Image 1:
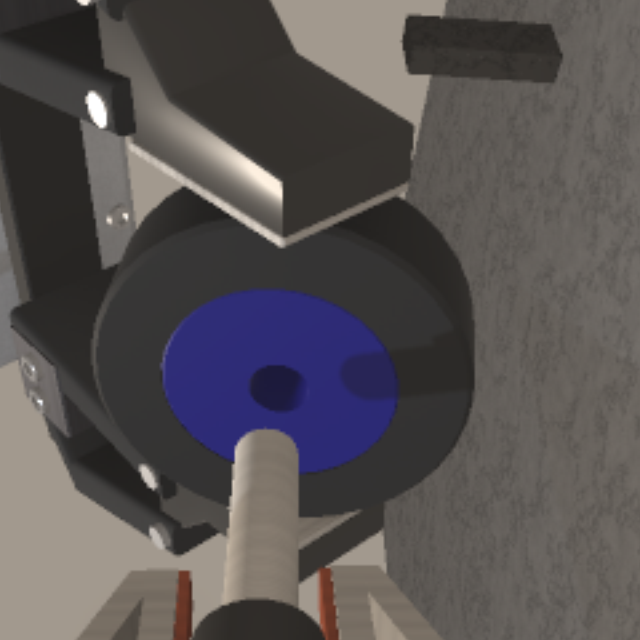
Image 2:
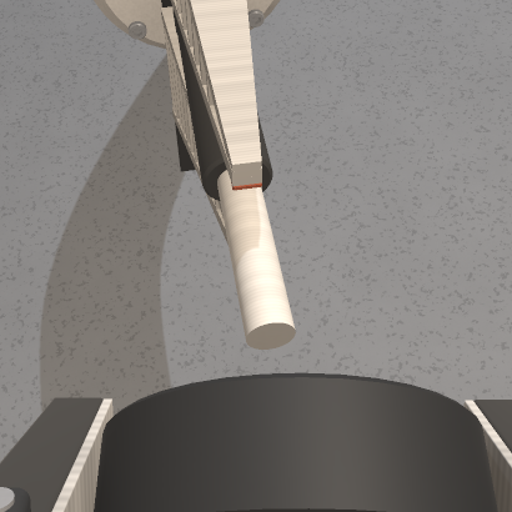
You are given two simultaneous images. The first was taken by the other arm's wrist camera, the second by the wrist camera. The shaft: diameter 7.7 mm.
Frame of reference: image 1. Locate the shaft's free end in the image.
(266, 455)
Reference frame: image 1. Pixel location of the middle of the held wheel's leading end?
(278, 388)
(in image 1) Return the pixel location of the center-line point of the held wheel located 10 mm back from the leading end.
(287, 343)
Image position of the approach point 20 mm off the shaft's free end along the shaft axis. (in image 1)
(269, 373)
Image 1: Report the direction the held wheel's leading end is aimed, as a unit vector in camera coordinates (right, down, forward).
[-0.14, 0.68, -0.72]
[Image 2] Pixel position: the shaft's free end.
(270, 336)
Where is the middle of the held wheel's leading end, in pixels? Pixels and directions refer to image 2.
(290, 438)
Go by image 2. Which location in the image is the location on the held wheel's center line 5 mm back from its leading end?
(291, 476)
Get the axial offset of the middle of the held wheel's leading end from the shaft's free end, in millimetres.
15.6 mm
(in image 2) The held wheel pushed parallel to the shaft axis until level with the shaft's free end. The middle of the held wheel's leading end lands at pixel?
(269, 341)
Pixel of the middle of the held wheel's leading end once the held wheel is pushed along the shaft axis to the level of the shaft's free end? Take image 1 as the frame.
(277, 454)
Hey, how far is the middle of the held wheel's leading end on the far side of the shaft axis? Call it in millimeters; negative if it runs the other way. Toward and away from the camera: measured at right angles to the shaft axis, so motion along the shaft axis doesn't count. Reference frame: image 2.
1.3
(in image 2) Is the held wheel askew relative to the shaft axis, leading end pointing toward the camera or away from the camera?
Toward
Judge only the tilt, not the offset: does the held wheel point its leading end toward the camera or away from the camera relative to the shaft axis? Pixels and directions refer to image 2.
Toward
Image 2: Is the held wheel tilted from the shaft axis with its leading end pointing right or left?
Right
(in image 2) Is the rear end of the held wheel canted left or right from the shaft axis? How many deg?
Left, 10 degrees
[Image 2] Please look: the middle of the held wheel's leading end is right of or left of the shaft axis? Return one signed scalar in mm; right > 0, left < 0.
-0.3
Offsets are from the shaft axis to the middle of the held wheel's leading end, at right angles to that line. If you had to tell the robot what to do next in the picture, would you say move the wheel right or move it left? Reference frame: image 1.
I'd say move it left.
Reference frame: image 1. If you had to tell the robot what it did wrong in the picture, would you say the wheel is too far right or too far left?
I'd say it's too far right.
